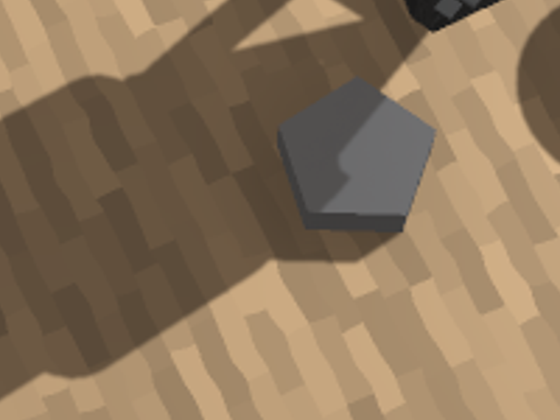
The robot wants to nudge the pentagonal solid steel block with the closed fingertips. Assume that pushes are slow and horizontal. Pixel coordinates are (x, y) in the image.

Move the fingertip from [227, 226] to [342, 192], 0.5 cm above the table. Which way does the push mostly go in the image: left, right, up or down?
right

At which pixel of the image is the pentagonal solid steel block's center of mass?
[355, 160]

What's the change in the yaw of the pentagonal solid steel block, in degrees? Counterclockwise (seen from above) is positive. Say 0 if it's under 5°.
31
